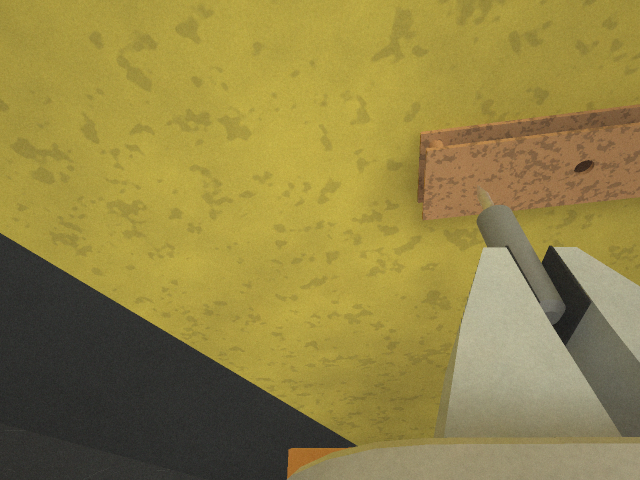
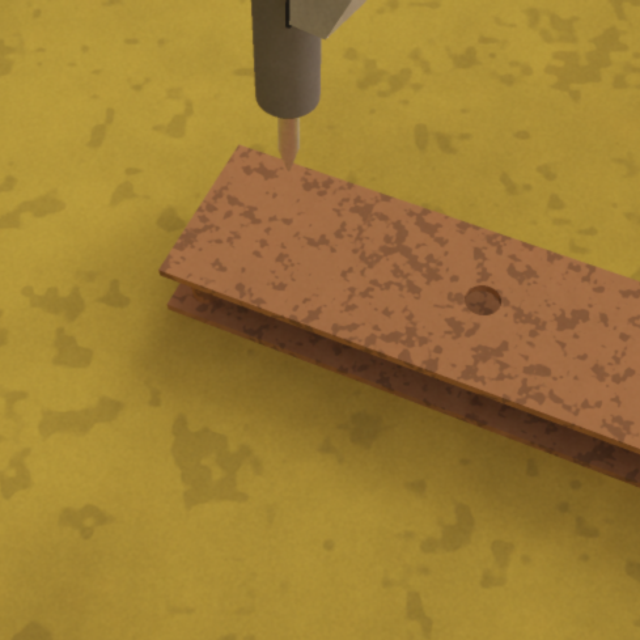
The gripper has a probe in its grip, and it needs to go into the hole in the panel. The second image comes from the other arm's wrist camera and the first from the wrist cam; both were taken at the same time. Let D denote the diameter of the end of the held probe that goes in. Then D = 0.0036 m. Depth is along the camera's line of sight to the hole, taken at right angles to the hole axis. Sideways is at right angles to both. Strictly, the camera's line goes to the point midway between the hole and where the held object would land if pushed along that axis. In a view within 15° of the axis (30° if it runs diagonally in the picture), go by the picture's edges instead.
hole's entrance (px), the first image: x=584, y=167
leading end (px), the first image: x=477, y=185
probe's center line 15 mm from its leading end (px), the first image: x=492, y=214
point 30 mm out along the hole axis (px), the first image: x=629, y=226
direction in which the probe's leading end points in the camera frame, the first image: [-0.02, -0.69, 0.72]
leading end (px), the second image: x=288, y=170
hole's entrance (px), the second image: x=482, y=300
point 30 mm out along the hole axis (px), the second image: x=506, y=183
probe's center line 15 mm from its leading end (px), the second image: x=287, y=104
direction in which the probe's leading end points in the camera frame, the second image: [-0.03, 0.48, 0.88]
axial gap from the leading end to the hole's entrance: 9.5 mm
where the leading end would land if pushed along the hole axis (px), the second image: x=290, y=206
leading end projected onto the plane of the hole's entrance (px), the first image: x=470, y=168
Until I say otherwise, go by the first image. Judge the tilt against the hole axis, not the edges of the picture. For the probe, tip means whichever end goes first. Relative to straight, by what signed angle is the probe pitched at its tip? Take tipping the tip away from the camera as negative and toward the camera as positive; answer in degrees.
-2°
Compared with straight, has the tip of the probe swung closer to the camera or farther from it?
farther
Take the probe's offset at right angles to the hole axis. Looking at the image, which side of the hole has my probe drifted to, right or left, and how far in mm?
Left, 30.6 mm
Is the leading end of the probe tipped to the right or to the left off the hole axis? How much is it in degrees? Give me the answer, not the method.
2° left
